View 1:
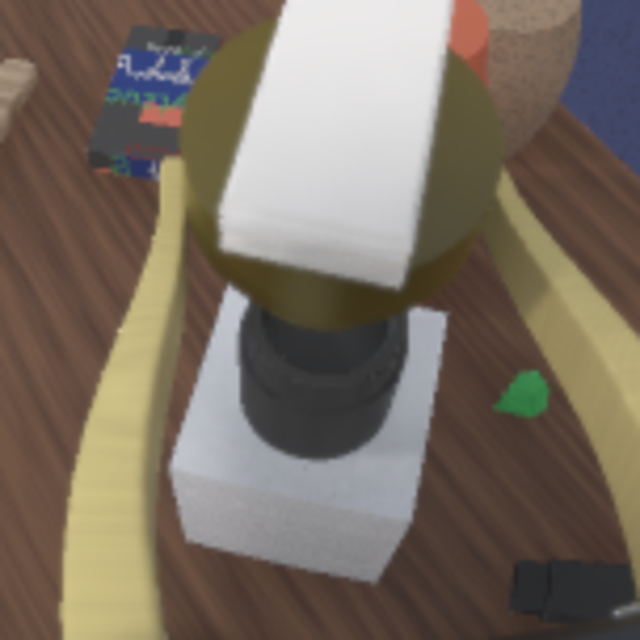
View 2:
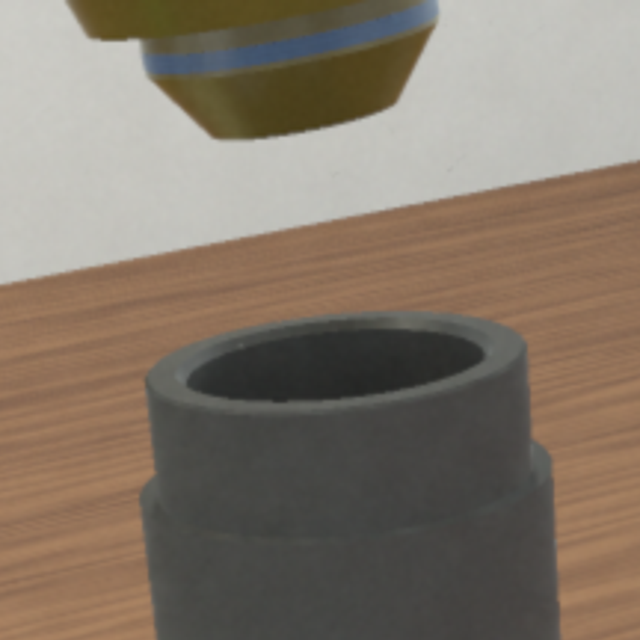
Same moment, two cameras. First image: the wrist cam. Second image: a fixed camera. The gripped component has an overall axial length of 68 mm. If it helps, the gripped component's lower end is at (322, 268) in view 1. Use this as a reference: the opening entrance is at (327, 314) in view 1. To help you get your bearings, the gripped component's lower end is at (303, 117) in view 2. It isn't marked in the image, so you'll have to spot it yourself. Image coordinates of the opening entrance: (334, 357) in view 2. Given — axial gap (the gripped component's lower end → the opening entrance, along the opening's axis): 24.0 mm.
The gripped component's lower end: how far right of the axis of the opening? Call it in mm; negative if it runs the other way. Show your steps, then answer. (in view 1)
Tip at (322, 268), opening at (327, 314)
Gap along the axis ≈ 24.0 mm
Pushed straight in, it lands at (316, 319)
Its miss has a component of 10.5 px left
Scale that way ≈ 4.07 px/mm
Offset = 10.5 / 4.07 = 2.6 mm
Answer: -2.6

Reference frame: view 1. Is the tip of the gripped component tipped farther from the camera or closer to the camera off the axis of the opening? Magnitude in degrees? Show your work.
If it were straight, the gripped component would be seen about 31° from end-on
It's seen about 27° from end-on
Its rear end leans 31 - 27 = 4° closer to the camera, so its tip points farther from the camera
Answer: Farther, 4°

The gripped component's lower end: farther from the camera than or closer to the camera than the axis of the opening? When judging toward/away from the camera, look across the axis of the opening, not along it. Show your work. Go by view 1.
View 1: tip at (322, 268), opening at (327, 314)
View 2: tip at (303, 117), opening at (334, 357)
Let g be the gap along the axis, d the offset away from view 1's camera, and s the offset to the right in view 1
s ≈ -2.6 mm
In view 1 it looks 10.0 mm out along the axis: 0.48 g + 0.88 d + 0.01 s = 10.0
In view 2 it looks 24.0 mm out along the axis: 0.97 g - 0.07 d - 0.23 s = 24.0
Solving: g = 24.0 mm, d = -1.7 mm
Answer: Closer
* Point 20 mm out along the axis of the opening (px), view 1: (333, 272)
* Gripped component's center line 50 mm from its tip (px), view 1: (341, 145)
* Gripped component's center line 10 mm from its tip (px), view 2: (286, 15)
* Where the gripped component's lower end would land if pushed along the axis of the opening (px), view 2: (324, 351)

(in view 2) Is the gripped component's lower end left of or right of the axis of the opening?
Left

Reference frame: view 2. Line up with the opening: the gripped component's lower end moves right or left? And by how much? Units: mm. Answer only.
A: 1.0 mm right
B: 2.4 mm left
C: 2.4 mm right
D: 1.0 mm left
A
